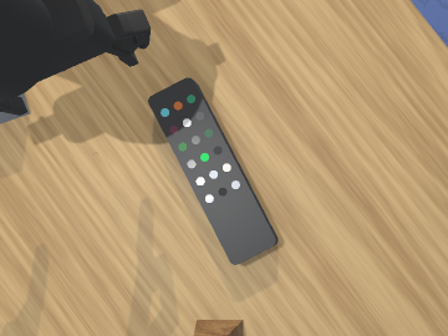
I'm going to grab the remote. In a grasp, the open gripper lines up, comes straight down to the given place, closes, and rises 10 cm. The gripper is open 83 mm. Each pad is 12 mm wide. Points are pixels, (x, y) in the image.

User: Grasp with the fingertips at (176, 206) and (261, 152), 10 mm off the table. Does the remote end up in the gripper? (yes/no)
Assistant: yes
